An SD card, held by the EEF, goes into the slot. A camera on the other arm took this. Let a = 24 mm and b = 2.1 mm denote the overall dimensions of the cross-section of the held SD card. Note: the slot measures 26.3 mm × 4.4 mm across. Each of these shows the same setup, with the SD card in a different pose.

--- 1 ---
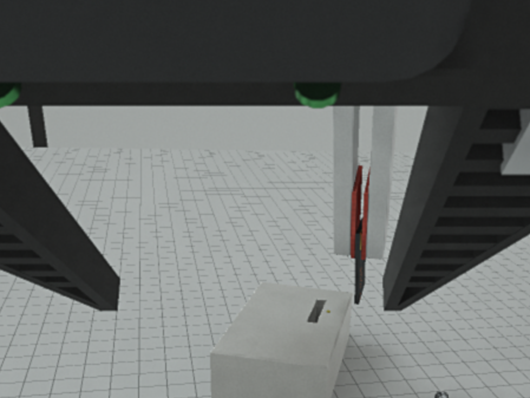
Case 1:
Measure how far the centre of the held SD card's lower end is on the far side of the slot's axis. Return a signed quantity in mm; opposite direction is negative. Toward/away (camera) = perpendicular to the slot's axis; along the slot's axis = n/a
3.9
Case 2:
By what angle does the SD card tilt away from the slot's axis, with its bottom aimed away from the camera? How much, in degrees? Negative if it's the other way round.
1
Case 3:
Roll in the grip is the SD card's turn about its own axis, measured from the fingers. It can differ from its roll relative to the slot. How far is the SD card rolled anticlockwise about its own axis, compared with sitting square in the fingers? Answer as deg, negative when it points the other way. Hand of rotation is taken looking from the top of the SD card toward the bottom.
0
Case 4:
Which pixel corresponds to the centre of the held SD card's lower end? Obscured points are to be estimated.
(359, 293)
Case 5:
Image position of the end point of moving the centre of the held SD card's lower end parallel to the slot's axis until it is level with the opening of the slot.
(358, 310)
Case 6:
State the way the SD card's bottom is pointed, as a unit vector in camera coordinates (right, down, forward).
[0.02, 0.88, 0.47]
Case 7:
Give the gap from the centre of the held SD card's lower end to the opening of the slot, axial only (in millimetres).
8.2 mm

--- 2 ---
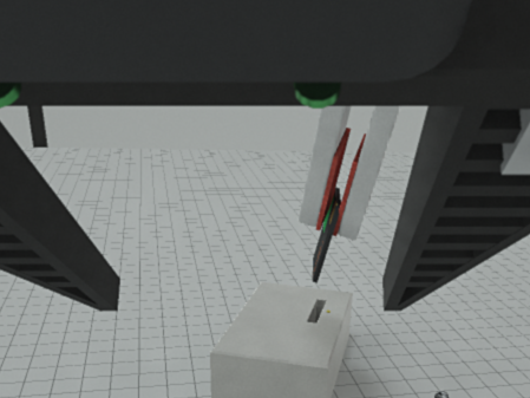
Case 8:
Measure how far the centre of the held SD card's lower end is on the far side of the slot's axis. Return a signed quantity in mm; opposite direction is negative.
-19.1
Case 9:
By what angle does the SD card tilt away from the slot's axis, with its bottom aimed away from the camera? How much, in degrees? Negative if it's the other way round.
3
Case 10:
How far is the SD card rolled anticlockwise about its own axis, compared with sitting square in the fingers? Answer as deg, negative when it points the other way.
10
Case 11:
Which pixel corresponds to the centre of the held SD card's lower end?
(314, 270)
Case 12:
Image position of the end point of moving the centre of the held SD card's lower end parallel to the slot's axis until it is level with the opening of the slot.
(311, 328)
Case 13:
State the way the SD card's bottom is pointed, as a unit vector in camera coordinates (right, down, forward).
[-0.28, 0.83, 0.48]
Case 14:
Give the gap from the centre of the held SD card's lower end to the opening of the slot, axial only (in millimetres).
26.1 mm

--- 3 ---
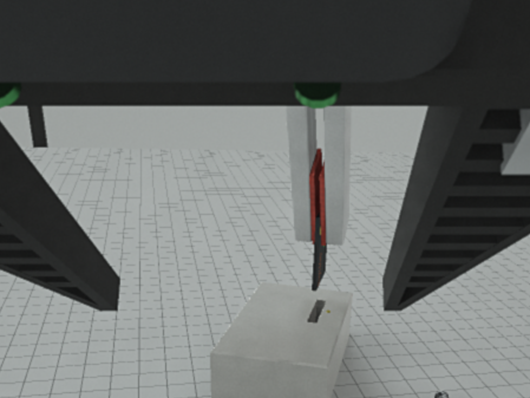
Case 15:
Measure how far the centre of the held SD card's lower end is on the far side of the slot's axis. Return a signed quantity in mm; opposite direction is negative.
0.0
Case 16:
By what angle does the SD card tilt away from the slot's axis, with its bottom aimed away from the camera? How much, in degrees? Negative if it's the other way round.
0
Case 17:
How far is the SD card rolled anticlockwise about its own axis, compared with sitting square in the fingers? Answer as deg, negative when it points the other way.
0
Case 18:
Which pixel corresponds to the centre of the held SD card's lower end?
(318, 281)
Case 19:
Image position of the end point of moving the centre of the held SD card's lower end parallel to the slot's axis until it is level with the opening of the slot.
(316, 310)
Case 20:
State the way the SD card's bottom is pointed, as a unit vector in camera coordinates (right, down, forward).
[-0.06, 0.89, 0.45]
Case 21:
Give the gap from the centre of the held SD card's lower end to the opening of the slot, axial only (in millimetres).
14.1 mm

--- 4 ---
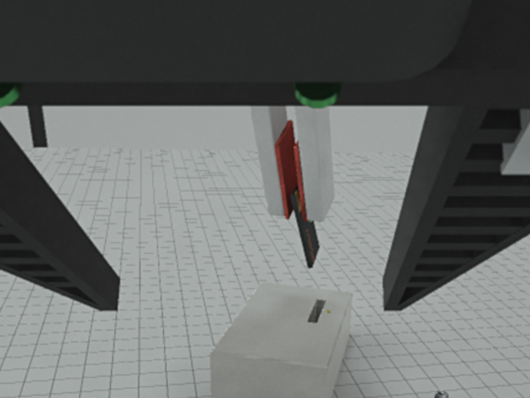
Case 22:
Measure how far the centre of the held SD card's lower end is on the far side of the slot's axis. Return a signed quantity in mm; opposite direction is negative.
1.4
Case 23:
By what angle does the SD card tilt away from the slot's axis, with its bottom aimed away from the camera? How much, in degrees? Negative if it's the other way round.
2
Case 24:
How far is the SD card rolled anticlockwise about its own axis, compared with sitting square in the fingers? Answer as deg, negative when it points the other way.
10
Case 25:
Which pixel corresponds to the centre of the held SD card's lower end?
(314, 257)
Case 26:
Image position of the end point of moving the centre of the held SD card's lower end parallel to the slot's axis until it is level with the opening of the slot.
(311, 308)
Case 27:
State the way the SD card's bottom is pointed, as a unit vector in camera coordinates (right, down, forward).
[0.22, 0.86, 0.47]
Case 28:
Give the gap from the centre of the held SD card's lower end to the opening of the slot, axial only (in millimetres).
24.5 mm

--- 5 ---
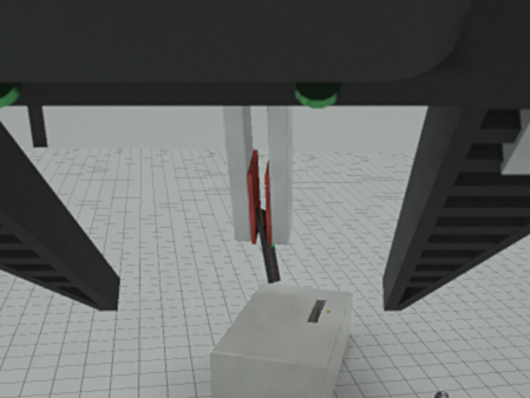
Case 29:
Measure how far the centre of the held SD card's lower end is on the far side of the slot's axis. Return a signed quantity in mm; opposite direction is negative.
-1.1
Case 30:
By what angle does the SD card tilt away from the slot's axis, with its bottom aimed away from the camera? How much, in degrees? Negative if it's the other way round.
-20
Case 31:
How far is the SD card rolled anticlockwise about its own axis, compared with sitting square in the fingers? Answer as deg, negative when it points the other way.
-2
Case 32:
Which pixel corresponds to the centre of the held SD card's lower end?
(274, 282)
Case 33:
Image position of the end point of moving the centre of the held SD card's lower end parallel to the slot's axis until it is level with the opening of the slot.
(274, 309)
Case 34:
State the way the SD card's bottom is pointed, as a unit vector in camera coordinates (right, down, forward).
[0.17, 0.98, 0.13]
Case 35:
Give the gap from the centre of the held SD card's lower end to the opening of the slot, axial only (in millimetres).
13.1 mm

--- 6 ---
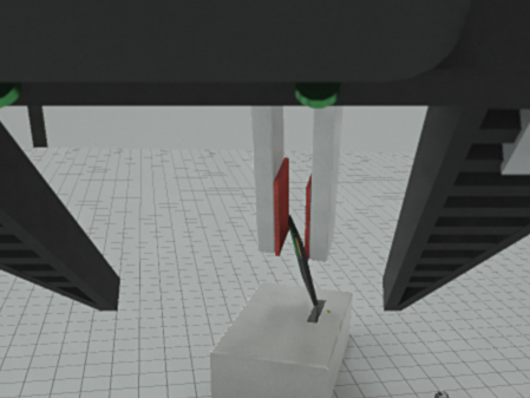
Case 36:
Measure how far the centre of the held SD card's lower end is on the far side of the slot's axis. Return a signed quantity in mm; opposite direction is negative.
-4.0
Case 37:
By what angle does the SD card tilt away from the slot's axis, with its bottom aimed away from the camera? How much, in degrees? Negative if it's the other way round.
16
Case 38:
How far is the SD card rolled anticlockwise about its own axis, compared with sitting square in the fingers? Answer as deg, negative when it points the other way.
26
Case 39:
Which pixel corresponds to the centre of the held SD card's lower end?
(309, 290)
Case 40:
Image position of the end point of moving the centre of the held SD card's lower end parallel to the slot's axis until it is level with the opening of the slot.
(308, 313)
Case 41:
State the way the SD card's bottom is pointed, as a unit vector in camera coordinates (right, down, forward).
[0.19, 0.73, 0.66]
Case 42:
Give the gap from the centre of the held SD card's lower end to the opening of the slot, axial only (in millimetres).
11.2 mm

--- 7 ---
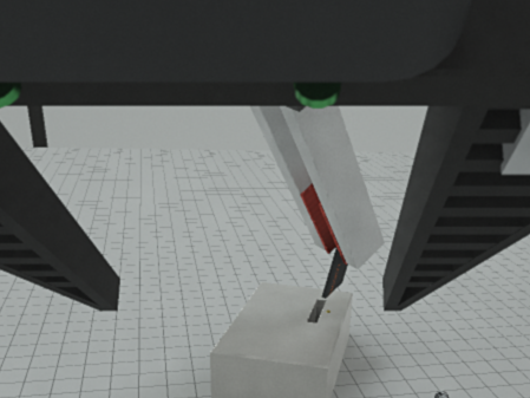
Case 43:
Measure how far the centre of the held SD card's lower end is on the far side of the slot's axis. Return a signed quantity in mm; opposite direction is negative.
2.9
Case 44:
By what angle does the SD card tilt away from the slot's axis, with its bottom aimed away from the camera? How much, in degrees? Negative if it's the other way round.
2
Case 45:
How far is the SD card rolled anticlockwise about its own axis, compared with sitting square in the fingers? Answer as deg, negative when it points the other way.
27
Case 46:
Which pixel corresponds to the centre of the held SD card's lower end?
(332, 290)
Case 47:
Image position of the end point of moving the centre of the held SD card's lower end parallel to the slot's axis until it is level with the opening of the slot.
(330, 308)
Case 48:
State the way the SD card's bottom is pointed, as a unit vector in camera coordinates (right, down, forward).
[-0.25, 0.84, 0.47]
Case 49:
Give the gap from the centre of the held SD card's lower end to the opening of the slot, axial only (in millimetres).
9.3 mm

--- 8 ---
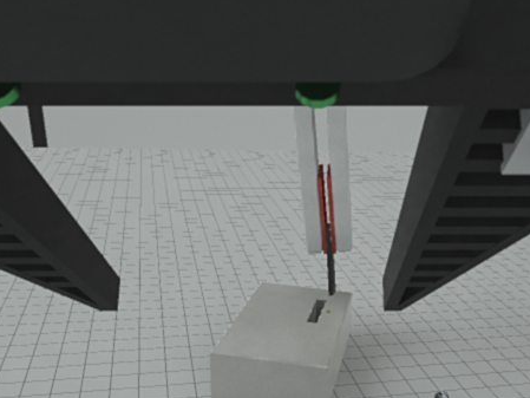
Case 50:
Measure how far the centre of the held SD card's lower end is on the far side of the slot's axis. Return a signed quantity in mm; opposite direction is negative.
11.6
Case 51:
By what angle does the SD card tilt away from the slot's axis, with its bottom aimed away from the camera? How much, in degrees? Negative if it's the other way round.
-18
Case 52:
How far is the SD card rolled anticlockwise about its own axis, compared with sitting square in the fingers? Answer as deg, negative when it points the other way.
0
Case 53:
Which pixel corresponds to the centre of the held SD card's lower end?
(332, 293)
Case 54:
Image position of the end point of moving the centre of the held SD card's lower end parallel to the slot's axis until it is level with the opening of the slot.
(331, 301)
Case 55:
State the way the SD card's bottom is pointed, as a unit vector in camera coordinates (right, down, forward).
[0.05, 0.99, 0.16]
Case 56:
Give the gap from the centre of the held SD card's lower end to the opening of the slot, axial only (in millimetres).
4.1 mm
